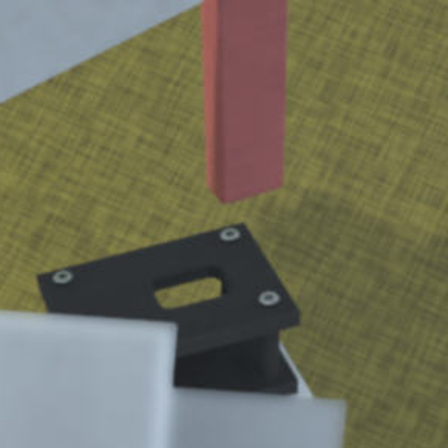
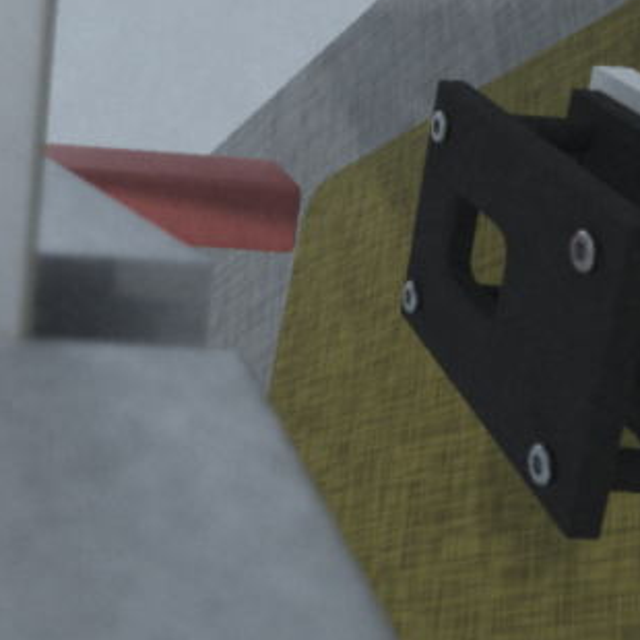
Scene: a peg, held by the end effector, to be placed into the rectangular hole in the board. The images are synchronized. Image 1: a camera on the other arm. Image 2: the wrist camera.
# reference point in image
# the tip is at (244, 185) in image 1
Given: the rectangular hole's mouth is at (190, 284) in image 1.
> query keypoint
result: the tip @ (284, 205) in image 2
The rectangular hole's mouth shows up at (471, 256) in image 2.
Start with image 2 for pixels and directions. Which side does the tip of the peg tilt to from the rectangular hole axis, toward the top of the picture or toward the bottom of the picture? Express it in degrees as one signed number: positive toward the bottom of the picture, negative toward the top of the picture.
+1
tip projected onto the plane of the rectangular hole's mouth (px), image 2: (433, 214)

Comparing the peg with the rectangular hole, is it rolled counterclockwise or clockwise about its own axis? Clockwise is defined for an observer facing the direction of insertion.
counterclockwise

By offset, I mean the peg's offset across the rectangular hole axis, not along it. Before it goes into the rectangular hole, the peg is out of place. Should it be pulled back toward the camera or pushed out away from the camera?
Pulled back

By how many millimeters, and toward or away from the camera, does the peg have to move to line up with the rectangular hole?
12 mm toward the camera.
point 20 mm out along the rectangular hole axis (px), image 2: (324, 247)

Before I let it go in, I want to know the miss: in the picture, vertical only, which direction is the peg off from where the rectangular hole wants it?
Up
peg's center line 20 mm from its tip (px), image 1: (244, 97)
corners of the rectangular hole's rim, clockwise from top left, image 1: (147, 278), (216, 260), (233, 290), (162, 308)
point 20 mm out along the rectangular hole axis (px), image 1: (185, 207)
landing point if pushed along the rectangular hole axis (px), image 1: (245, 270)
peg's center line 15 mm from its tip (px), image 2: (181, 197)
